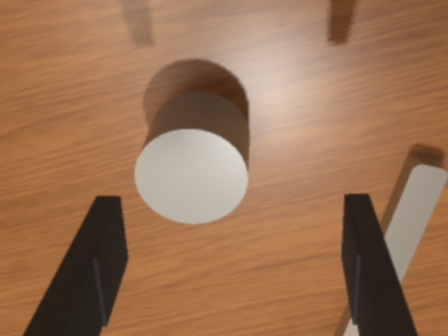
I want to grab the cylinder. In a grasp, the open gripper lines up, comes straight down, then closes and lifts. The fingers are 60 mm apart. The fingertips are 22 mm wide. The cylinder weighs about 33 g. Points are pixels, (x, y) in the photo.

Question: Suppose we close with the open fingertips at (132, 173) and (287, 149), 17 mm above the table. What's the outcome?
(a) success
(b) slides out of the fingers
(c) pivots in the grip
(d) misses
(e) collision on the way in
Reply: a
